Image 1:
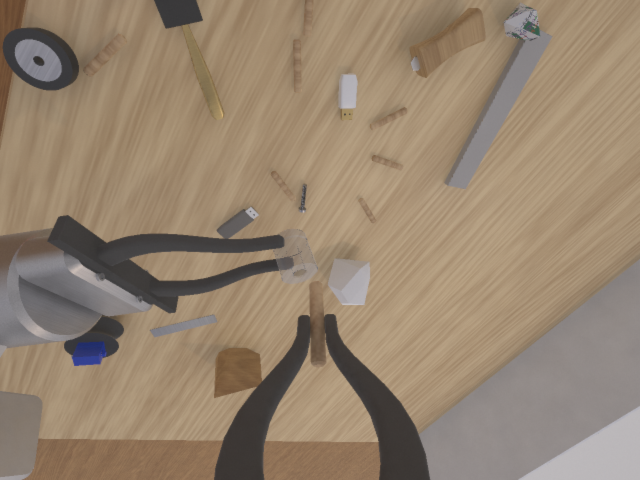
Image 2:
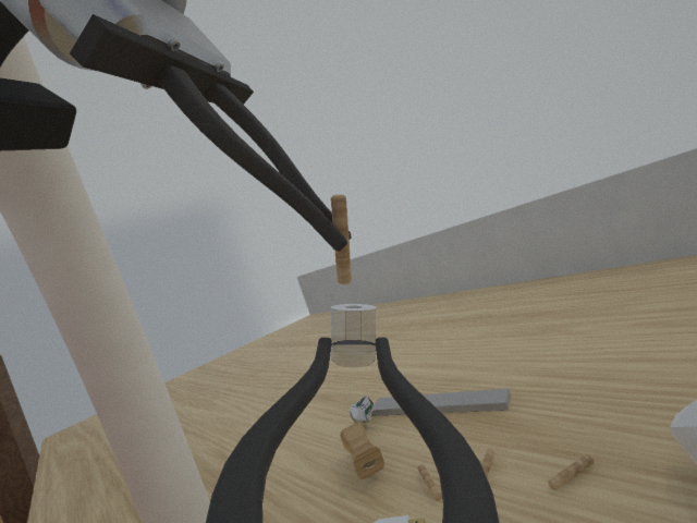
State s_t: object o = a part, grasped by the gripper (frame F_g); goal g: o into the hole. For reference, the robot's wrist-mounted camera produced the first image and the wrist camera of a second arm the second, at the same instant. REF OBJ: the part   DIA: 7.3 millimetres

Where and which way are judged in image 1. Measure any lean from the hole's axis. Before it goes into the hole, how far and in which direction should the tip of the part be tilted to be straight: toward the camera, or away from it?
3° toward the camera
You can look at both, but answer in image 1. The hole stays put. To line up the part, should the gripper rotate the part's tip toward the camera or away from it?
Rotate the tip 3° toward the camera.
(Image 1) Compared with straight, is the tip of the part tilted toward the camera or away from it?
The tip is tilted 3° away from the camera.
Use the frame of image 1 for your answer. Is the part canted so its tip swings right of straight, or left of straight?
Right
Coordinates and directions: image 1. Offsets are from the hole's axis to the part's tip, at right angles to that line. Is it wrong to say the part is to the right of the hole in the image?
No
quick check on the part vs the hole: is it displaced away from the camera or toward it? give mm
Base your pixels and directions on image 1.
toward the camera, 4.6 mm
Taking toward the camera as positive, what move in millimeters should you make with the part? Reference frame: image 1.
-4.6 mm
